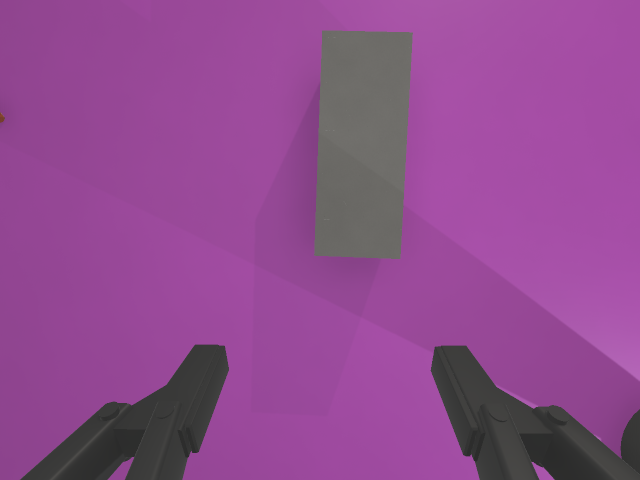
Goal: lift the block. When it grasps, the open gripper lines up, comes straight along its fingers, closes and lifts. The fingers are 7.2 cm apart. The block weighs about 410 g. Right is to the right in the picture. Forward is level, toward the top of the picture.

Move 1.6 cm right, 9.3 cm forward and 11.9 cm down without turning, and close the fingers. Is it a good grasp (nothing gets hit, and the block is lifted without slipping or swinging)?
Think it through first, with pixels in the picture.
Open fingertips: (301, 157) and (402, 156)
Their height above the table: 3.4 cm
Way in: clear.
The fingers overlap it by 2.8 cm from their tips.
Width at the pads: 5.6 cm
Once gripped, the pads press on it head-on.
Weight: about 410 g
Center of mass: (357, 156)
The pads can hold that.
Answer: Yes

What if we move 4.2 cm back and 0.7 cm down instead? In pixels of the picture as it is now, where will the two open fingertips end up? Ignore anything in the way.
(235, 454) and (423, 456)

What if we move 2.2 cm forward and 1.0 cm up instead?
(216, 304) and (444, 304)

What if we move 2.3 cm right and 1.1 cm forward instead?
(291, 328) and (500, 328)

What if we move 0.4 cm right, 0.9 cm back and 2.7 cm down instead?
(257, 349) and (420, 349)
